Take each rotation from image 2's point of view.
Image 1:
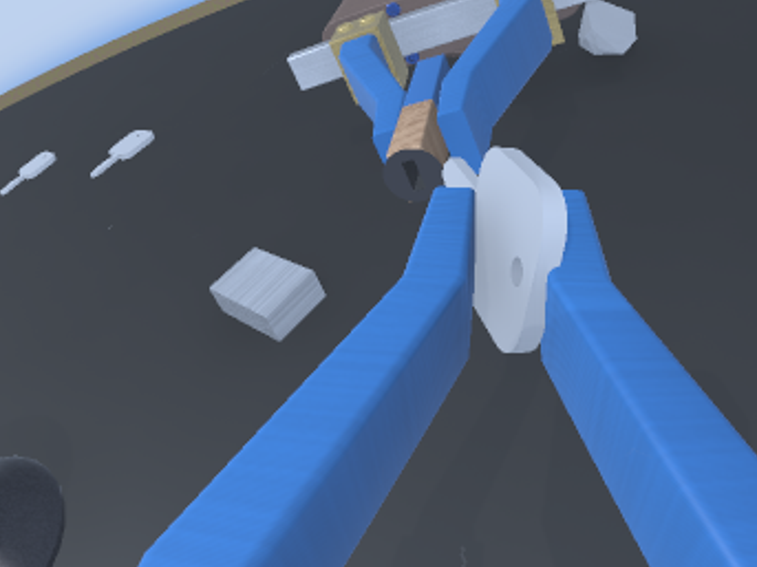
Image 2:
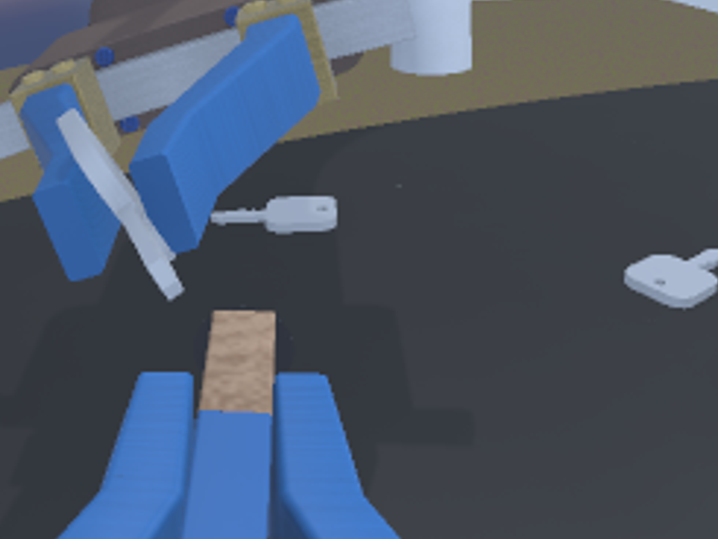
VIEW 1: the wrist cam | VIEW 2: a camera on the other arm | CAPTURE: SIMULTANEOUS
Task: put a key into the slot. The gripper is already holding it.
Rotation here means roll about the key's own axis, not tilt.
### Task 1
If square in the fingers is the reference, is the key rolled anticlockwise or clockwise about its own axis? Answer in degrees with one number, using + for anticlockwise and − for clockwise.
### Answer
9.9
